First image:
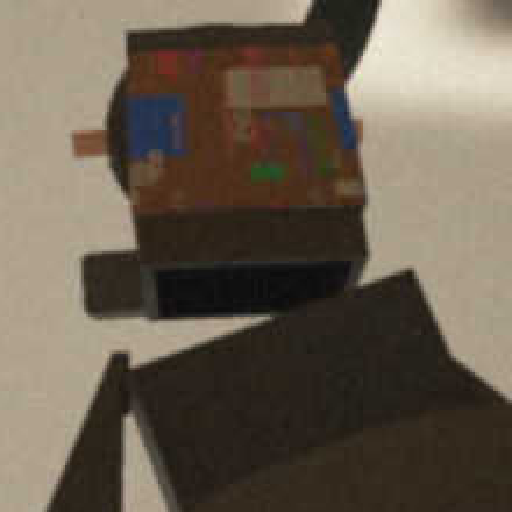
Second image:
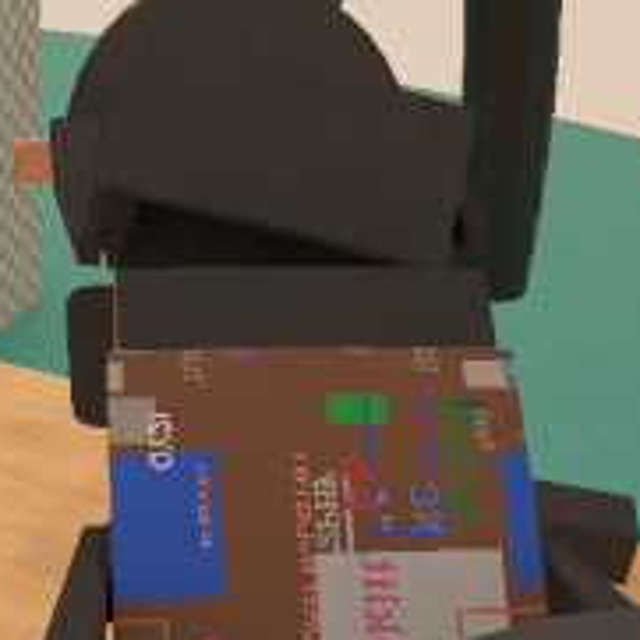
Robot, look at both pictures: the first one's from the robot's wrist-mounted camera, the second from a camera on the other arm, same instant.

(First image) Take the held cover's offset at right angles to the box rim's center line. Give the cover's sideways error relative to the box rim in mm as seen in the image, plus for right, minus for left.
+1.0 mm

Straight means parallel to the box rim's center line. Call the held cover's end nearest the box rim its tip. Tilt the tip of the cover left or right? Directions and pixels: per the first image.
Right

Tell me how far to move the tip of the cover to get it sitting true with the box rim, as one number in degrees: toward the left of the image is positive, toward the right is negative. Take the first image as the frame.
-17°

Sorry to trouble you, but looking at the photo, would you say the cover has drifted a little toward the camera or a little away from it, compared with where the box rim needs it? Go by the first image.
toward

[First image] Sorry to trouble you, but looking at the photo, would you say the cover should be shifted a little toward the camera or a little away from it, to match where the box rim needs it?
away

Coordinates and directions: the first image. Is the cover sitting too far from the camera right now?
No

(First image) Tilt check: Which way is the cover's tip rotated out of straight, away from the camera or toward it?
The tip is rotated 11° toward the camera.

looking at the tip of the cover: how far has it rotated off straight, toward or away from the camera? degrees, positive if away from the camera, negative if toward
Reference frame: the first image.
-11°

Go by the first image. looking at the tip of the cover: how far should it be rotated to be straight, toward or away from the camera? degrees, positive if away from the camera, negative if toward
+11°
